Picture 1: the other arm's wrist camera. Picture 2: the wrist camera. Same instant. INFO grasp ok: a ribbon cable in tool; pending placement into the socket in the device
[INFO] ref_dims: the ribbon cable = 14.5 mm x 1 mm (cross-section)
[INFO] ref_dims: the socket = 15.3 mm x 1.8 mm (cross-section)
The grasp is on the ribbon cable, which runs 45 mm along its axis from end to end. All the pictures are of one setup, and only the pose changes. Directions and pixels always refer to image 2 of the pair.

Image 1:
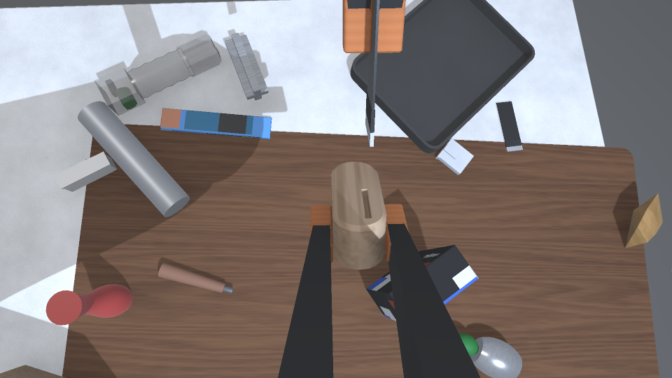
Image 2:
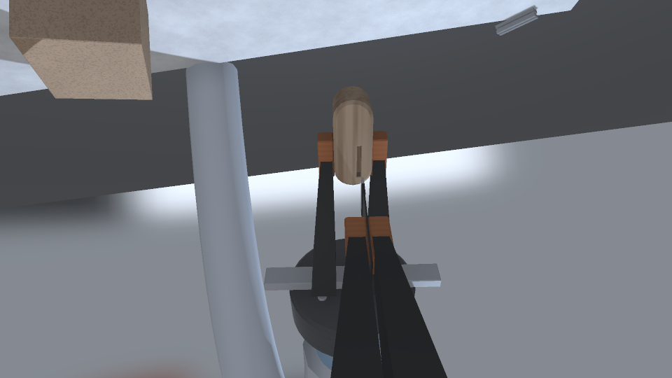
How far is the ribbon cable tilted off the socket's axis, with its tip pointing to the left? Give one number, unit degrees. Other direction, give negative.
0
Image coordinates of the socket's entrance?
[358, 161]
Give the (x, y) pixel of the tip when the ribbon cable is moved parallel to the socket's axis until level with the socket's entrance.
[358, 161]
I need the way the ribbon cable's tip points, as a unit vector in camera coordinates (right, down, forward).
[-0.01, -0.57, 0.82]

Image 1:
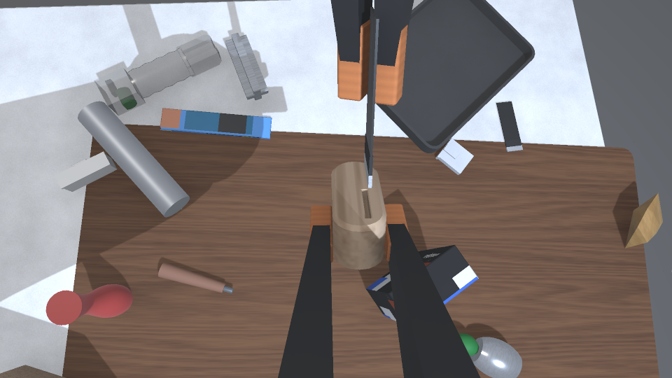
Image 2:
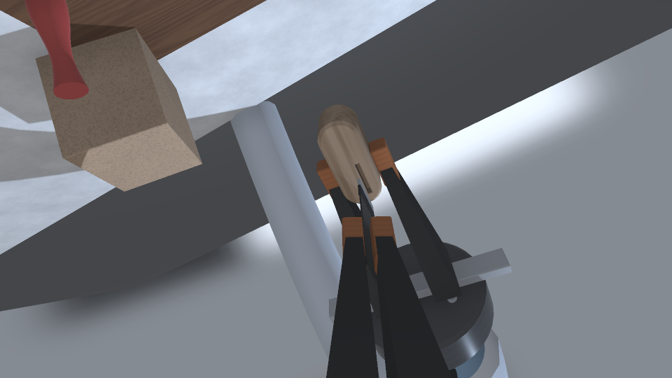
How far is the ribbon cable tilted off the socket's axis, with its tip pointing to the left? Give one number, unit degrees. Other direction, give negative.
0
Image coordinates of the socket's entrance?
[363, 179]
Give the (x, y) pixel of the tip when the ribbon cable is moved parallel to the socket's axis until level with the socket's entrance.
[363, 178]
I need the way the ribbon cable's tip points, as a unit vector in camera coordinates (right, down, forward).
[-0.01, -0.57, 0.82]

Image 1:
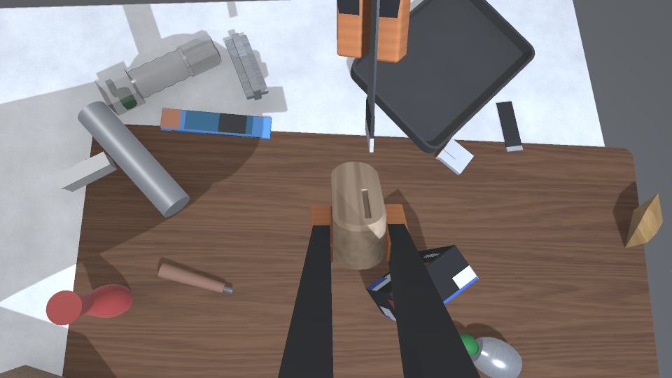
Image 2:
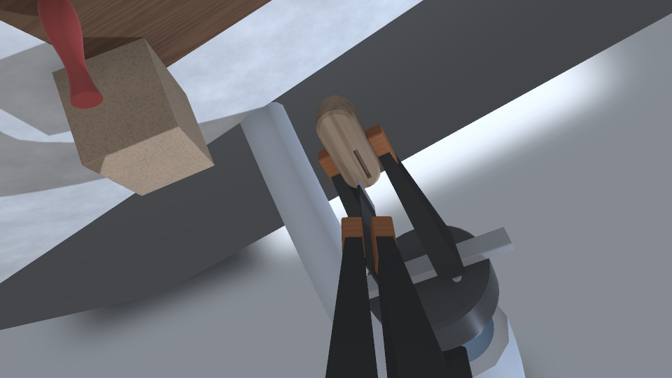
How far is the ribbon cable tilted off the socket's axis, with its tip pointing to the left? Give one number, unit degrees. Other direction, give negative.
0
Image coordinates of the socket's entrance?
[362, 164]
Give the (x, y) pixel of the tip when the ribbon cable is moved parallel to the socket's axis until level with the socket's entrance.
[362, 164]
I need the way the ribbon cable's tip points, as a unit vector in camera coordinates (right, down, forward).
[-0.01, -0.57, 0.82]
